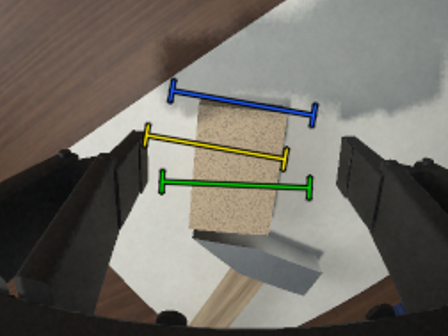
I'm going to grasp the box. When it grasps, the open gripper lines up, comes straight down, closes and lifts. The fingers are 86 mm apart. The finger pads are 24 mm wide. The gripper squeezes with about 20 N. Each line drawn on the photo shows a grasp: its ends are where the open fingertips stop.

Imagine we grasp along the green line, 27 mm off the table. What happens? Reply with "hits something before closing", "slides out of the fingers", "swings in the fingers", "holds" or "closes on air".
closes on air
